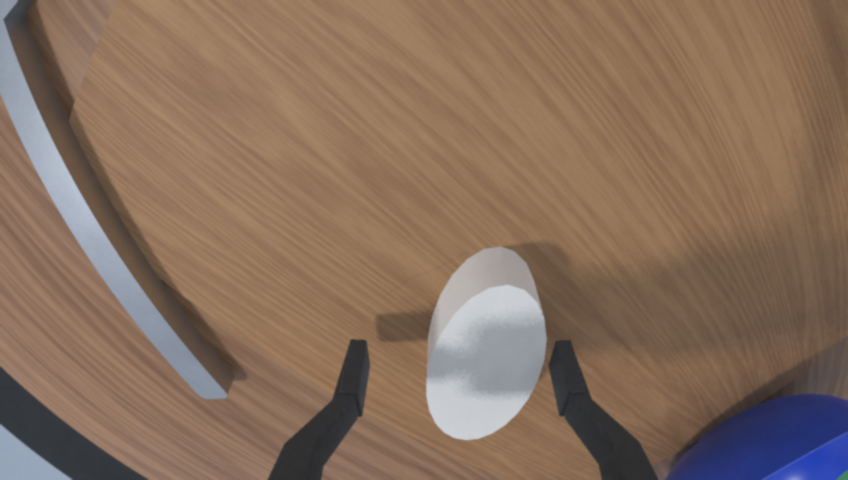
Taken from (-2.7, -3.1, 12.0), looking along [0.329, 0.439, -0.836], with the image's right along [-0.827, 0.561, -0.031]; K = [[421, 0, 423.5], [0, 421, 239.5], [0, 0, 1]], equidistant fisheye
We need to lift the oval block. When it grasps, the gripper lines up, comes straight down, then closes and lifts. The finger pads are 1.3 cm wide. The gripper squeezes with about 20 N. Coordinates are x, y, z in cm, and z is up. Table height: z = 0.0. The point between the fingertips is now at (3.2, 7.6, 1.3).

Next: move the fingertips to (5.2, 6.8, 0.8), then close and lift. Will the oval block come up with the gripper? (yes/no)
no

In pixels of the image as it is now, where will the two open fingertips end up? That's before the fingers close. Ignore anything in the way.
(320, 348) and (495, 352)

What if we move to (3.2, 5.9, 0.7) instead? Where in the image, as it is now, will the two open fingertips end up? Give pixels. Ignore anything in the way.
(342, 314) and (531, 317)

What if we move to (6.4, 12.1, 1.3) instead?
(377, 426) and (525, 427)
